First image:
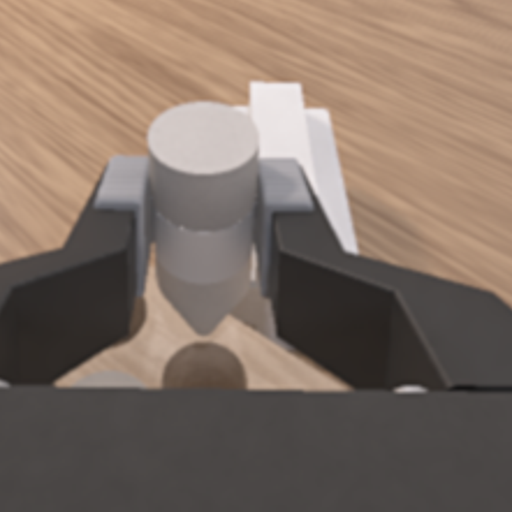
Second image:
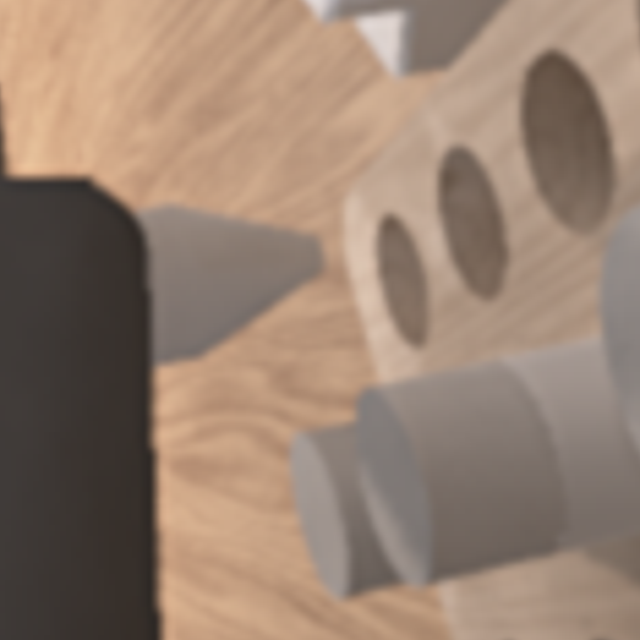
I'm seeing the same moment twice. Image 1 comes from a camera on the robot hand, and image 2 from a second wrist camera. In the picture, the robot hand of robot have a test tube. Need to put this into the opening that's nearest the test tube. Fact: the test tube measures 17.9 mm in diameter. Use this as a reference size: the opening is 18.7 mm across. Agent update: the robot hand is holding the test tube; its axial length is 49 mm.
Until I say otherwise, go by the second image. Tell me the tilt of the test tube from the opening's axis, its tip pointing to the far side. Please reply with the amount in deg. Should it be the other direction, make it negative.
0

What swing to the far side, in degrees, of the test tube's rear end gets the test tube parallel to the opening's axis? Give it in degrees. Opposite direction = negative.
0

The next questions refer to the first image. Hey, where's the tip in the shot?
[203, 326]

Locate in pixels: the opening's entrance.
[204, 381]

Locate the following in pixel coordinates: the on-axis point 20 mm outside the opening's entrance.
[205, 323]

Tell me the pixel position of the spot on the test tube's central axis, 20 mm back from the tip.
[203, 258]

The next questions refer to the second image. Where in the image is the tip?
[318, 253]

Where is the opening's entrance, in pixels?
[470, 222]

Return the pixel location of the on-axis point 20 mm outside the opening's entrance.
[310, 253]

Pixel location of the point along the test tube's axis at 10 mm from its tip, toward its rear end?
[236, 270]

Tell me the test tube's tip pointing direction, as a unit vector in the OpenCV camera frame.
[0.97, -0.17, 0.18]

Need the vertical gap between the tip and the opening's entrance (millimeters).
19

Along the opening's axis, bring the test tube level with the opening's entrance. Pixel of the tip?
[470, 223]

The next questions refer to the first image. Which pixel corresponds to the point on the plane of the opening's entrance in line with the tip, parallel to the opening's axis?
[203, 381]
